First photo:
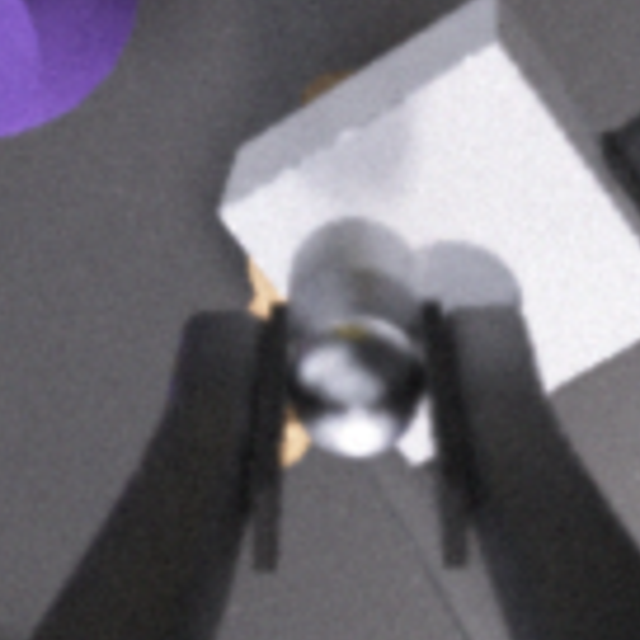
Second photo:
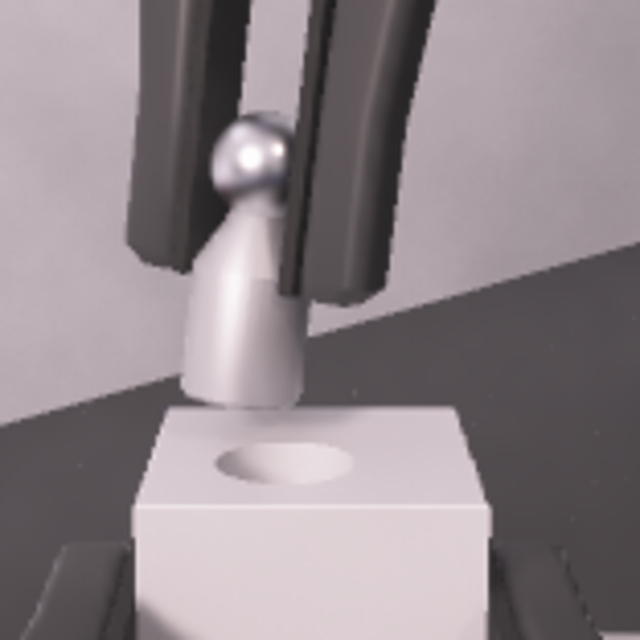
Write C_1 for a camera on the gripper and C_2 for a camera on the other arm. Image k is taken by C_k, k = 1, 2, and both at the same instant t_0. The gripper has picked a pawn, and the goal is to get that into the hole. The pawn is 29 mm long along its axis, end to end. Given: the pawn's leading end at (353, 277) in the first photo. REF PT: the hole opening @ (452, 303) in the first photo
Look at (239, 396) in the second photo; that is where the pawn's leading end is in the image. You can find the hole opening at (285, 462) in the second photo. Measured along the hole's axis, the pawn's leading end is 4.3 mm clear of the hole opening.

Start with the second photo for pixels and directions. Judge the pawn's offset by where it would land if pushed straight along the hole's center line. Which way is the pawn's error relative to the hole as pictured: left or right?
Left
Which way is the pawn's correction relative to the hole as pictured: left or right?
Right
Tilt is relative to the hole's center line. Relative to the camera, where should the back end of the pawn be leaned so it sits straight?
Toward the camera
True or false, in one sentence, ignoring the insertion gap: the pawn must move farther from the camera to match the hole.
False, it must not move farther from the camera.
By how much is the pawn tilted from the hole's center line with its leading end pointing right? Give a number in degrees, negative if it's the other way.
-7
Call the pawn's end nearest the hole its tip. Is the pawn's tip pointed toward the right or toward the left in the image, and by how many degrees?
Toward the left, 7°
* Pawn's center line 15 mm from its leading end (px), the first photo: (355, 341)
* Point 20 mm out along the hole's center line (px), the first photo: (449, 413)
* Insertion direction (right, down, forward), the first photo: [0.08, -0.33, 0.94]
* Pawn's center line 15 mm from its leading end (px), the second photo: (255, 252)
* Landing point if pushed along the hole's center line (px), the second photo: (240, 435)
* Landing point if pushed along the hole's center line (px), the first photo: (356, 256)
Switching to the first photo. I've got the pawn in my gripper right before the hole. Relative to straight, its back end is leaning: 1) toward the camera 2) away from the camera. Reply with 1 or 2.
1
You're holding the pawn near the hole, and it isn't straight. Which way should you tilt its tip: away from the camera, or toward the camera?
toward
